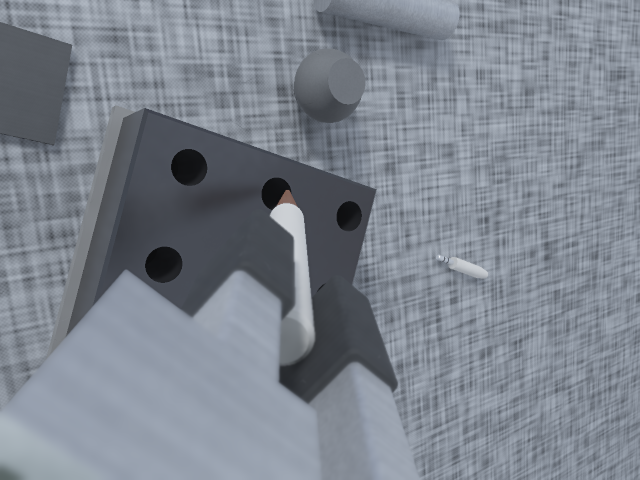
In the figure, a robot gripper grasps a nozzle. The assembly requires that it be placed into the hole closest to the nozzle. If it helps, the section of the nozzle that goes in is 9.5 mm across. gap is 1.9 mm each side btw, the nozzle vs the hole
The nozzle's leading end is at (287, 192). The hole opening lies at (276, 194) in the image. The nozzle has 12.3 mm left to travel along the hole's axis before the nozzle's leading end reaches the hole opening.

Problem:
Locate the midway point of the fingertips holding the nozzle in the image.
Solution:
(284, 289)

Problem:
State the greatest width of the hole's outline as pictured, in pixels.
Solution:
33

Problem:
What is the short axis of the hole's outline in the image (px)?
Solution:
30

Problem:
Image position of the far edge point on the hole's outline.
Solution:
(291, 195)

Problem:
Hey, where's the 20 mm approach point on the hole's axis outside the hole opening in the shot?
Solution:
(300, 196)

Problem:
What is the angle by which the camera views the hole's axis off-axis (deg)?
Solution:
26

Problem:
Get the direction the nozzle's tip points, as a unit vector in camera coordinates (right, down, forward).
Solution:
[-0.05, -0.30, 0.95]

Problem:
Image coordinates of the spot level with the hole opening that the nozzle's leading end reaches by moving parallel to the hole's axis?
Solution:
(273, 191)

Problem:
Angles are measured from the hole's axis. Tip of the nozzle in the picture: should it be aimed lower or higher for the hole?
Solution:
lower

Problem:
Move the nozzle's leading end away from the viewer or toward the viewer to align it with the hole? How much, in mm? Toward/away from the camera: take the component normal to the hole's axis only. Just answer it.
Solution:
1.4 mm away

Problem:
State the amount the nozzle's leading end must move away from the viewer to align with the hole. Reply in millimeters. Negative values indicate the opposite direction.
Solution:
1.4

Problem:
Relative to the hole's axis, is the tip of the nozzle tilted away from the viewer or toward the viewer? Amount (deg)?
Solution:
26° away

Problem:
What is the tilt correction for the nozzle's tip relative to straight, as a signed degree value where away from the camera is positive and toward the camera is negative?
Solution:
-26°
